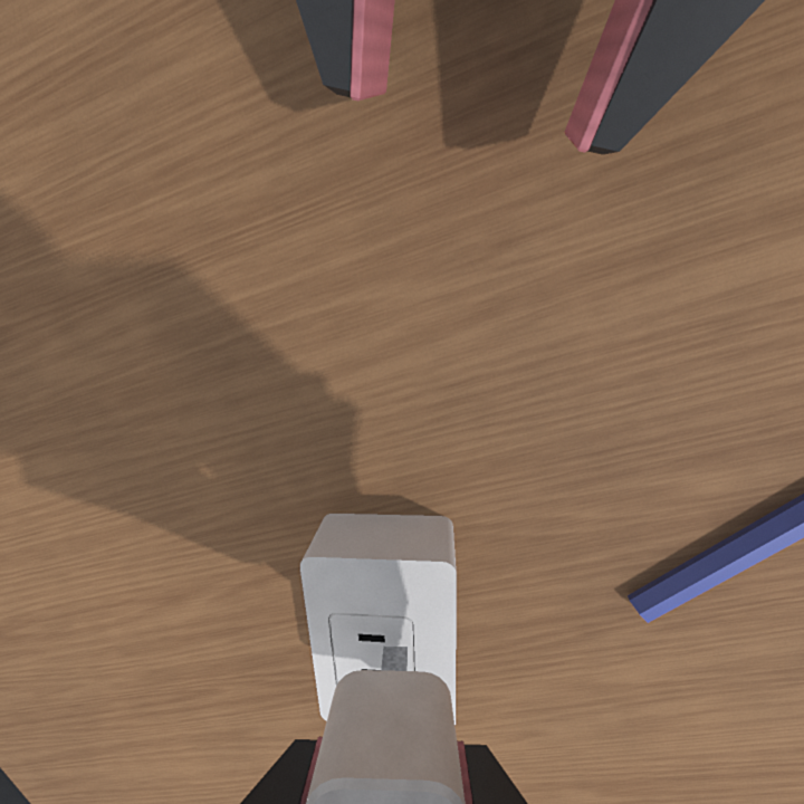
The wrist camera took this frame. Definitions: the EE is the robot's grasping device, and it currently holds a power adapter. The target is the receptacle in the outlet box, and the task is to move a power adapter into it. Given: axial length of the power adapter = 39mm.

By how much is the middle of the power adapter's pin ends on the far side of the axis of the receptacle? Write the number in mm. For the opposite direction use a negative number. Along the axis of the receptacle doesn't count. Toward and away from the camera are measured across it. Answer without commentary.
-1.3
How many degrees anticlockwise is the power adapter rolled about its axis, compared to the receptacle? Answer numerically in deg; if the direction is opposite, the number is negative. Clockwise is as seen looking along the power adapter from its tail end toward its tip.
-2
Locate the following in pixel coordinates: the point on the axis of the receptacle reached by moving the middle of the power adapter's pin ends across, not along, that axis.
x=370, y=670
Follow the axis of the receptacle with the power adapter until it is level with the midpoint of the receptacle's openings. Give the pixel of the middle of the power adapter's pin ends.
x=397, y=656
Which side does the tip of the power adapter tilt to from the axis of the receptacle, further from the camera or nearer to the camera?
further
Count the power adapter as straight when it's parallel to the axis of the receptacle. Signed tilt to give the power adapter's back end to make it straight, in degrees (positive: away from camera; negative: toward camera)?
+15°
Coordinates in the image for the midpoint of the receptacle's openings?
x=372, y=655
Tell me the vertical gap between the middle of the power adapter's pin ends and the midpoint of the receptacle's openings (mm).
4.0
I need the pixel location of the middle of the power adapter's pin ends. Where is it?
x=395, y=671
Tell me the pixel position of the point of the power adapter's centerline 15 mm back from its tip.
x=392, y=724
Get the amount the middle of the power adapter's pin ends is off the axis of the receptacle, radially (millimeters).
6.8
